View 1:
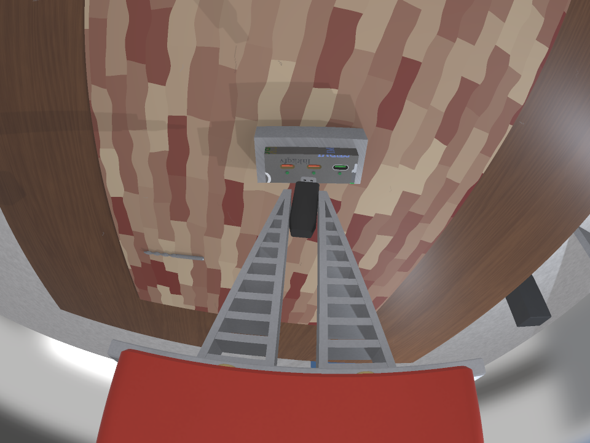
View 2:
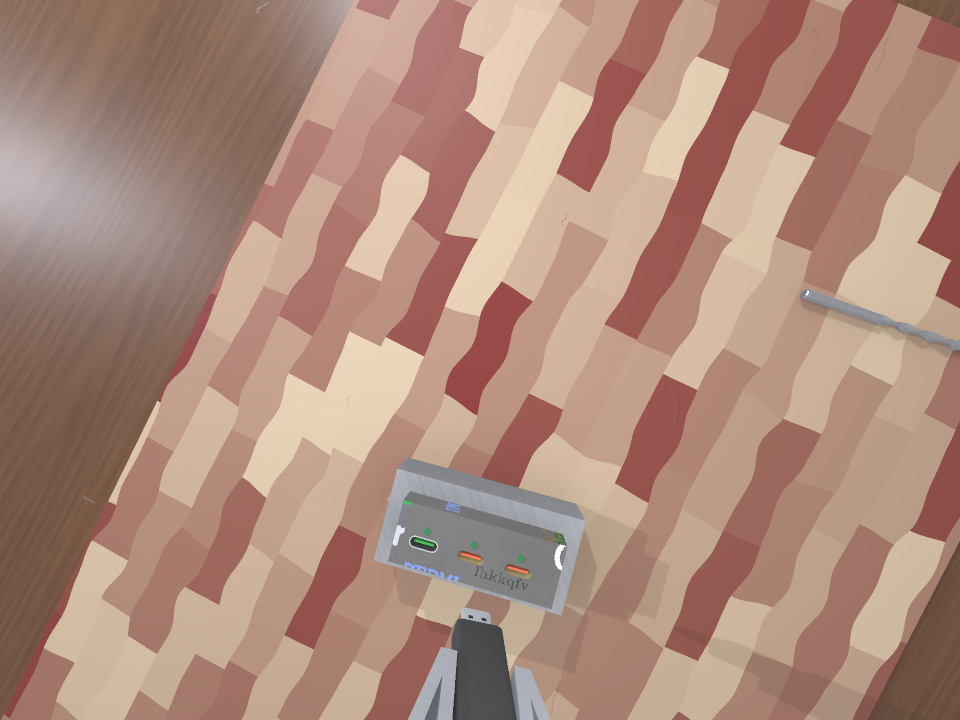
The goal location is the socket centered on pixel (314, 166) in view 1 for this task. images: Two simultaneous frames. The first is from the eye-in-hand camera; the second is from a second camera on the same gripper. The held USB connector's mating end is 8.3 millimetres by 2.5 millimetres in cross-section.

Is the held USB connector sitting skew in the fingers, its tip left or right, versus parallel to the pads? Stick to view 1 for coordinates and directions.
right
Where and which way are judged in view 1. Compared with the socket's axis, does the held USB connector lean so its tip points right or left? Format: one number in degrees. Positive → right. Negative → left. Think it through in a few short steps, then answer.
Tip at (308,178)
30 mm back along its center line: (303,217)
If it were straight, that would be at (311,217)
The difference has a component of 7.6 px left
At about 2.18 px/mm, that's 7.6 / 2.18 = 3.5 mm
Its rear end leans asin(3.5 / 30) = 7° that way, so its tip points right
Final answer: 7
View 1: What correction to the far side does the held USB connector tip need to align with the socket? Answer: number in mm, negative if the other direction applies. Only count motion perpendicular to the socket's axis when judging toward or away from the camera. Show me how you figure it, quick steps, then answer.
View 1: tip at (308,178), socket at (314,166)
View 2: tip at (475,613), socket at (470,557)
Let g be the gap along the axis, d the offset away from view 1's camera, and s the offset to the right in view 1
s ≈ -3.7 mm
In view 1 it looks 6.0 mm out along the axis: 0.56 g + 0.83 d + 0.02 s = 6.0
In view 2 it looks 13.0 mm out along the axis: 0.48 g - 0.88 d + 0.01 s = 13.0
Solving: g = 18.1 mm, d = -4.9 mm
Final answer: 4.9
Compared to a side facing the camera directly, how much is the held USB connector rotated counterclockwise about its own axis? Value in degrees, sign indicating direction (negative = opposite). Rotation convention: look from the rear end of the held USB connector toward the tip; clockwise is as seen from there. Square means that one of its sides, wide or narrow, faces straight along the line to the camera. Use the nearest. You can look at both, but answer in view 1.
4
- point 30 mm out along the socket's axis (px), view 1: (317,199)
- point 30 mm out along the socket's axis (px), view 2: (460,625)
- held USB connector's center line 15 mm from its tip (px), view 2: (478,660)
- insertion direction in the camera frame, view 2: [0.05, 0.02, 1.00]
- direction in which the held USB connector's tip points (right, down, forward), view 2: [-0.06, -0.01, 1.00]
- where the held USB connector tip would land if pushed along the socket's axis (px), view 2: (479,574)
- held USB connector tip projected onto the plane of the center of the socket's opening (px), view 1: (307,160)
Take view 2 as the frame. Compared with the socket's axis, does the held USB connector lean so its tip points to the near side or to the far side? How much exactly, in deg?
near side, 1°
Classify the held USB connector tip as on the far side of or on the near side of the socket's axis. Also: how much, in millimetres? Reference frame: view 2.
far side, 5.0 mm
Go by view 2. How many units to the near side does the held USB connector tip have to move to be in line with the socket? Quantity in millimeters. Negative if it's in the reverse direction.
5.0
